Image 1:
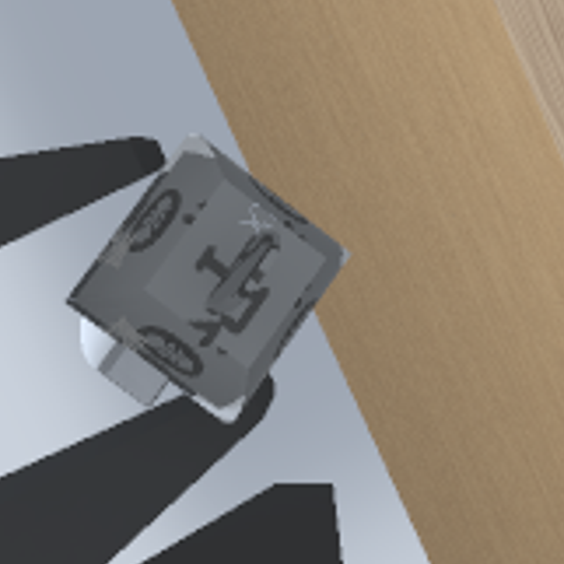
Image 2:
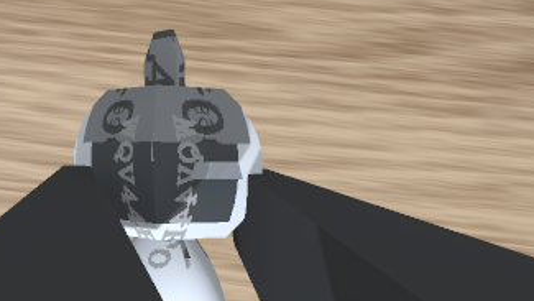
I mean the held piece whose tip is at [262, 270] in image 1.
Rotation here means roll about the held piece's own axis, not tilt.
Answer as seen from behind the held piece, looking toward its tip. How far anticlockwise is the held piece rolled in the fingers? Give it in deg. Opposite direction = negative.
-27
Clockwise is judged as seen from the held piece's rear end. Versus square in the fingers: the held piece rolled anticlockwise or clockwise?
clockwise
